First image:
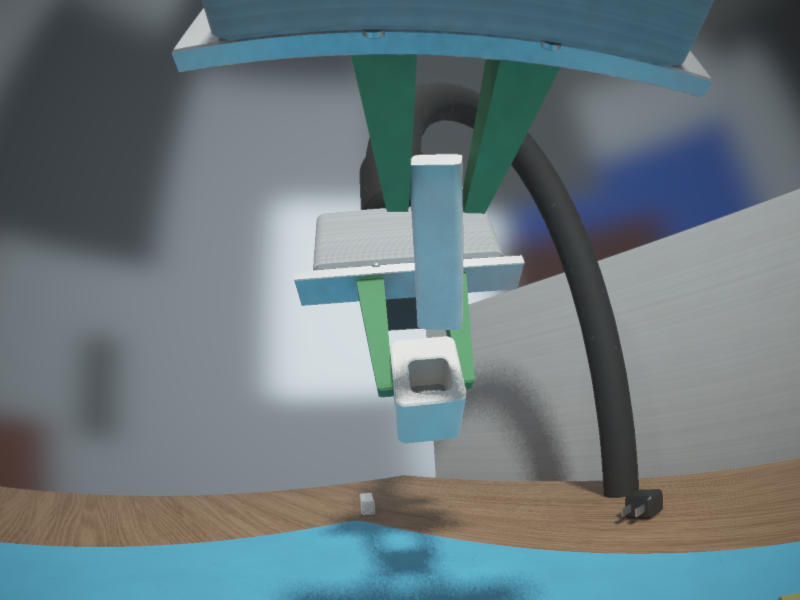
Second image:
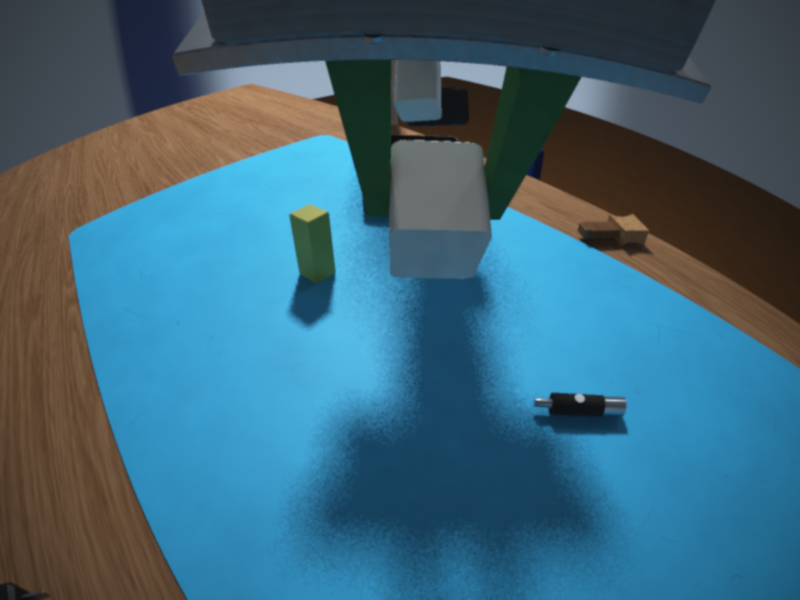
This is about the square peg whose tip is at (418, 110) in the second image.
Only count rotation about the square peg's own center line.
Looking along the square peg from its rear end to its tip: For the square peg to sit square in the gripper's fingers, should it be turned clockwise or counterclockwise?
counterclockwise
